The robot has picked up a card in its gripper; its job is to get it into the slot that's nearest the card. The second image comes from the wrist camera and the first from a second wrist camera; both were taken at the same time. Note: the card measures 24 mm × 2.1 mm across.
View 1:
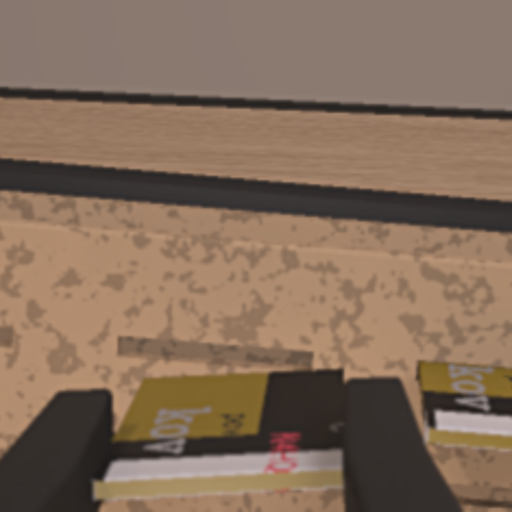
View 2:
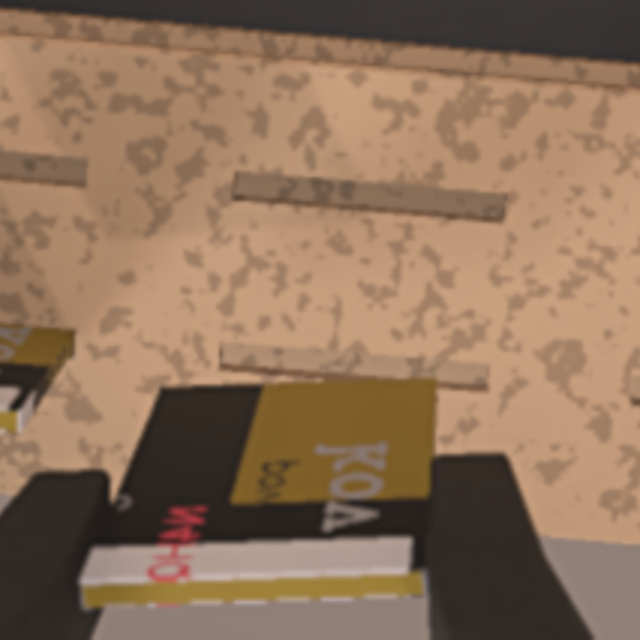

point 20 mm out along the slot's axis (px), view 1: (195, 420)
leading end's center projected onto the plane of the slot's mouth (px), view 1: (249, 357)
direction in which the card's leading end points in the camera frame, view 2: [0.00, -0.17, 0.99]
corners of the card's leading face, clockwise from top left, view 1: (143, 377), (343, 367), (344, 384), (144, 394)
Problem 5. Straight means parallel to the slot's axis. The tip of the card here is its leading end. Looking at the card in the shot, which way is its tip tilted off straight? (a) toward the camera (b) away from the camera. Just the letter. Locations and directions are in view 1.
b
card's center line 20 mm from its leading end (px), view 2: (273, 504)
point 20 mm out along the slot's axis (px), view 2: (340, 452)
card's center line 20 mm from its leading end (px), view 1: (230, 439)
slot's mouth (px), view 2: (354, 367)
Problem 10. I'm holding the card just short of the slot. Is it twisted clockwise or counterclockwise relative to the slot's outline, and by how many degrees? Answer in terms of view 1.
Counterclockwise, 7 degrees.
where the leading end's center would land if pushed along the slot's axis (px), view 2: (306, 362)
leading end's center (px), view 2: (299, 392)
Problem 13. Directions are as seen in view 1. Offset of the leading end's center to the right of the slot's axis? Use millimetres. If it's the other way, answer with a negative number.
4
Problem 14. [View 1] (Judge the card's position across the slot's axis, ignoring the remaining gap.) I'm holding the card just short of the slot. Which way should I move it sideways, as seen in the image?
Left.
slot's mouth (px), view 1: (215, 354)
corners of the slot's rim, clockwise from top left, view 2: (220, 341), (490, 363), (487, 392), (218, 370)
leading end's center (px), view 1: (244, 381)
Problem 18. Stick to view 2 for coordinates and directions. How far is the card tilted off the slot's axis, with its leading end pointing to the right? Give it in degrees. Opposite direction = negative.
0
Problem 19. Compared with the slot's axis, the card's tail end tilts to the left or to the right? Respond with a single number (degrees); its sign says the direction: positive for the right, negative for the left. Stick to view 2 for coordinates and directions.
0
